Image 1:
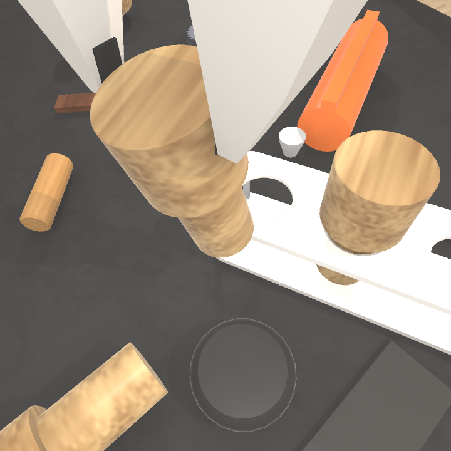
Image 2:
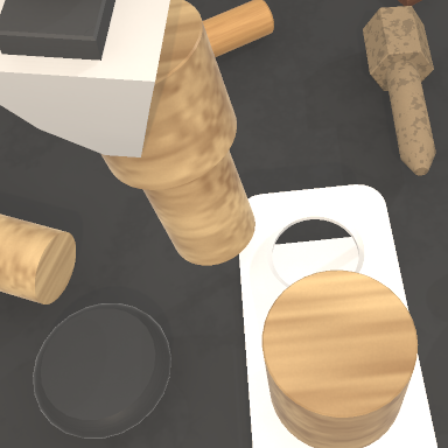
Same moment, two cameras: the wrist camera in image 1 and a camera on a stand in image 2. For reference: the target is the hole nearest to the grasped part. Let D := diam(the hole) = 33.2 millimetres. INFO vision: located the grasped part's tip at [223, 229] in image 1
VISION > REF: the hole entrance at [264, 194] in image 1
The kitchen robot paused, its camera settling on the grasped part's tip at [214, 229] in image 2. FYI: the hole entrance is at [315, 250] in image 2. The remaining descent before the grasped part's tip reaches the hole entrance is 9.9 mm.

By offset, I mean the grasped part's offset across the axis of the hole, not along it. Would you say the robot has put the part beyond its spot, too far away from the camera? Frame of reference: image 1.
No
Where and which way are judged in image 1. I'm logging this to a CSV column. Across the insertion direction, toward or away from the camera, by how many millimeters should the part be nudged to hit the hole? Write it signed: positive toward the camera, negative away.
-30.3
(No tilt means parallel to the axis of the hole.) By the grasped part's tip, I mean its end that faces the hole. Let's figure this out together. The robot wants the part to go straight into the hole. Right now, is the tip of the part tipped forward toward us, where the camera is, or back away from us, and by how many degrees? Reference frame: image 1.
Back away from us, 5 degrees.
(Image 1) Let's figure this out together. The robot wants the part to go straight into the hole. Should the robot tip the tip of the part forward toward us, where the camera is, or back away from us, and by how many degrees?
Forward toward us, 5 degrees.
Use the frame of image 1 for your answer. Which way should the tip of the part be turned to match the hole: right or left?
Left
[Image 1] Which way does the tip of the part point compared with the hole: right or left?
Right
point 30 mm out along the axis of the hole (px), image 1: [266, 157]
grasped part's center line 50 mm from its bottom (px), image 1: [194, 171]
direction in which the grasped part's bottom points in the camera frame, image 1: [0.22, 0.47, 0.86]
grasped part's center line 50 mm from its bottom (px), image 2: [172, 139]
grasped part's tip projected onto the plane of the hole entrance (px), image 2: [217, 242]
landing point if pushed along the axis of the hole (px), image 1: [224, 239]
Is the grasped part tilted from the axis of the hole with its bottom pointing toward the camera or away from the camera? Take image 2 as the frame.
toward
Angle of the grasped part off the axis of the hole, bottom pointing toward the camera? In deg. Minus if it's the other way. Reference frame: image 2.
7
